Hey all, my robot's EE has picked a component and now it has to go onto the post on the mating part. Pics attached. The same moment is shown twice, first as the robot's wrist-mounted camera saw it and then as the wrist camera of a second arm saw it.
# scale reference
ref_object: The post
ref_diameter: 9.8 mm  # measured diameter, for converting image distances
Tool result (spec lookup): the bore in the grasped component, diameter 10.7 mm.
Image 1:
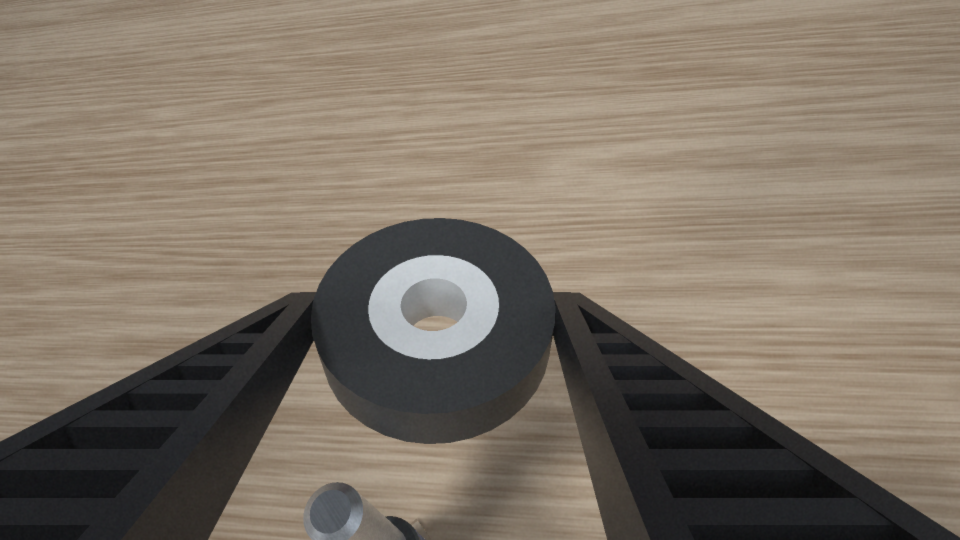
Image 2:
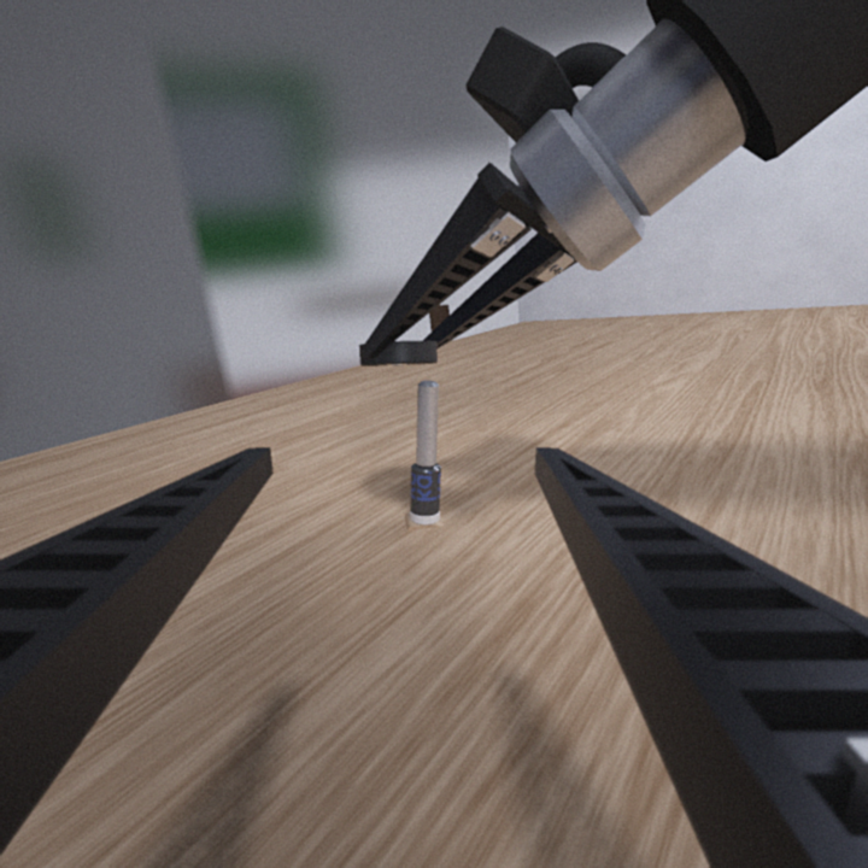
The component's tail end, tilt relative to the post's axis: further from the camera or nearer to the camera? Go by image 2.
Further
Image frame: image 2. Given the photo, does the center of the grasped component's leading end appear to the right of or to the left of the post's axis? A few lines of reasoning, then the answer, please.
Leading end at (399,364), post at (428,381)
Gap along the axis ≈ 3.4 mm
Pushed straight on, it lands at (399,371)
Its miss has a component of 29.3 px to the left
Scale that way ≈ 2.08 px/mm
Offset = 29.3 / 2.08 = 14.1 mm
=> Left
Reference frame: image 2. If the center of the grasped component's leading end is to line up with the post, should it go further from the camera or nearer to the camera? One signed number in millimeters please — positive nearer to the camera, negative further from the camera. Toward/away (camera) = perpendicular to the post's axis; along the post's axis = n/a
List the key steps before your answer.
Image 2: leading end at (399,364), post at (428,381)
Image 1: leading end at (436,340), post at (330,511)
Let g be the gap along the axis, d the offset away from image 2's camera, and s the offset to the right in image 2
s ≈ -14.1 mm
In image 2 it looks 8.1 mm out along the axis: 0.99 g + 0.17 d + 0.01 s = 8.1
In image 1 it looks -32.1 mm across the axis (down is positive): -0.91 d + 0.42 s = -32.1
Solving: g = 3.4 mm, d = 28.8 mm
=> 28.8
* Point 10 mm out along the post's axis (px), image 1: (310,496)
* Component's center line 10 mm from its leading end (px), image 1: (434,305)
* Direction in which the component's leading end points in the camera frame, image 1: [0.00, 0.64, 0.77]
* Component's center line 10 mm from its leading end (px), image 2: (398,344)
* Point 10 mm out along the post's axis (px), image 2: (428,359)
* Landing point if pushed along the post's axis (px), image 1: (439,348)
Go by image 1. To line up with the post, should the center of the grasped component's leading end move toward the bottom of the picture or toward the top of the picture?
Down
